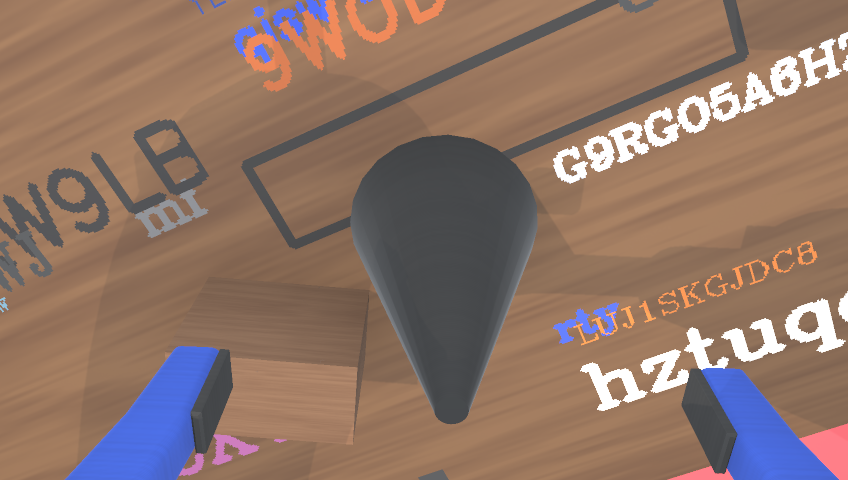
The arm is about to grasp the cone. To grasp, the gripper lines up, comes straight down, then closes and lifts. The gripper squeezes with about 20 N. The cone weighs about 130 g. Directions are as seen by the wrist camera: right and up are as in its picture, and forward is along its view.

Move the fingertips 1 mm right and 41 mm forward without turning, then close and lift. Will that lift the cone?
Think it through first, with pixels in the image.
Open fingertips: (279, 339) and (631, 353)
Their height above the table: 78 mm
Way in: clear.
The fingers overlap it by 24 mm from their tips.
Width at the pads: 21 mm
Once gripped, the pads press on it about 15° from head-on.
Weight: about 130 g
Center of mass: (445, 262), 2 mm horizontally from the middle of where it's gripped
The pads can hold that.
Answer: Yes.
